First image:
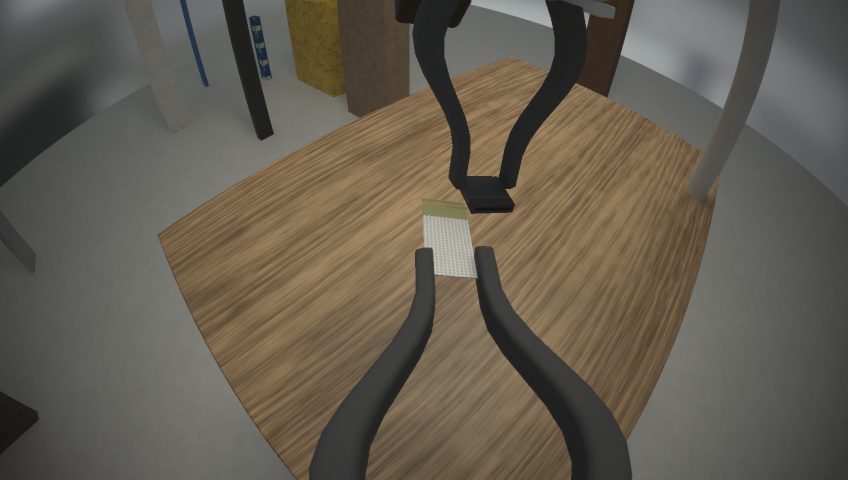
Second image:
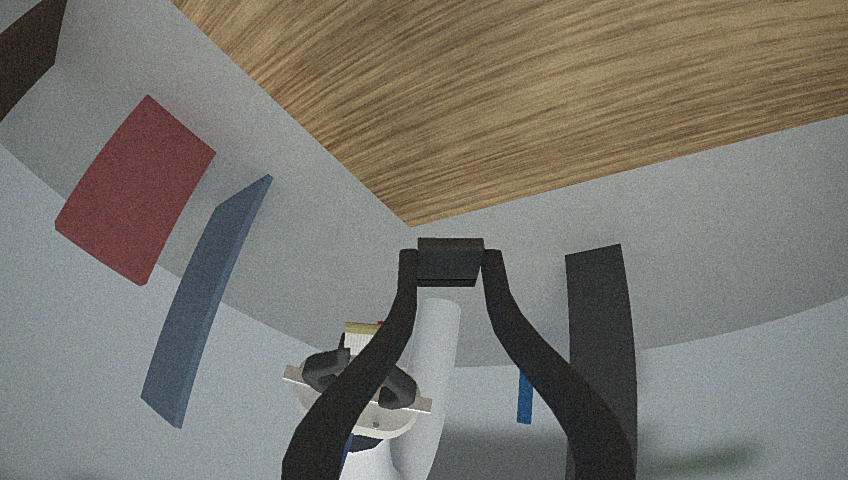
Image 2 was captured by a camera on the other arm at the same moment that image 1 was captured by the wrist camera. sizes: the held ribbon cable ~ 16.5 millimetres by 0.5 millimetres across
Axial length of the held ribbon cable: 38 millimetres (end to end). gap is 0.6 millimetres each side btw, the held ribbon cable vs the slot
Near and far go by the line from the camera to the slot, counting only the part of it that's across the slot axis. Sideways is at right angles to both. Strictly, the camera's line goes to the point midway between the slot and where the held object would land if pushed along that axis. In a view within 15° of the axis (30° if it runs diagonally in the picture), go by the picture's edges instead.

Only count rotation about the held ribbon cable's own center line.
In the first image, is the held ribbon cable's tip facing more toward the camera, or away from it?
Away

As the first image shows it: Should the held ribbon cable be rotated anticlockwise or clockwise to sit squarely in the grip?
Anticlockwise

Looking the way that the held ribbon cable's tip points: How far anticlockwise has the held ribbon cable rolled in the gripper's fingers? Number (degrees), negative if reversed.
-10

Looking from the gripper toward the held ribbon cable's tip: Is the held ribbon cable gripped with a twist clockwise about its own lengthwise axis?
Yes
